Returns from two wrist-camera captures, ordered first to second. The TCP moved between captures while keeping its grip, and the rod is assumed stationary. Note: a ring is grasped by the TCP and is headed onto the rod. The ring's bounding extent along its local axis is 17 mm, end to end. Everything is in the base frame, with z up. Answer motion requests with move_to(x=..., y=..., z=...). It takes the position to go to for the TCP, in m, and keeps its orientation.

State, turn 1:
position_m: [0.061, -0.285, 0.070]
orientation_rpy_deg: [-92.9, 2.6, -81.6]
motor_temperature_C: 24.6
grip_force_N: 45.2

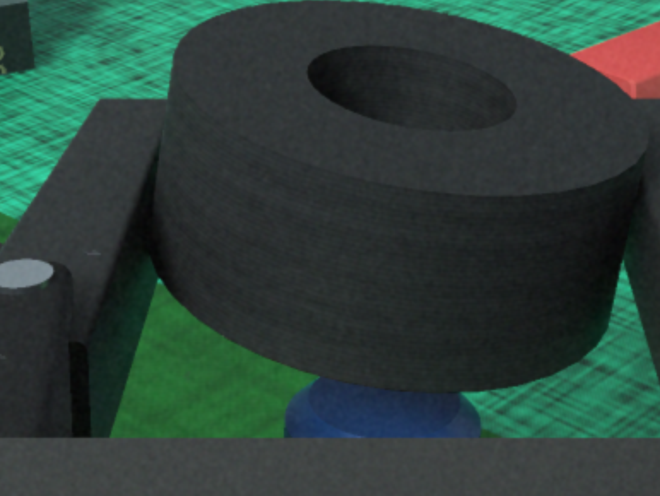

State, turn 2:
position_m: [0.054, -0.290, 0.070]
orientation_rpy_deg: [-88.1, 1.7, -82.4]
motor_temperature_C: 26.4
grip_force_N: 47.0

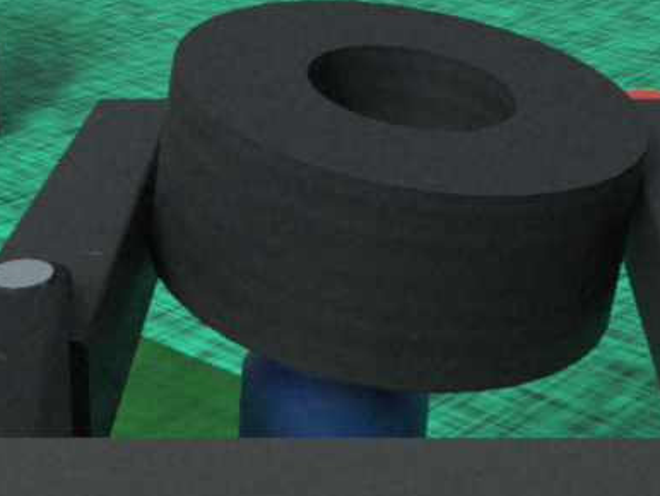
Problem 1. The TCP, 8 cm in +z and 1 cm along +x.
move_to(x=0.064, y=-0.290, z=0.150)
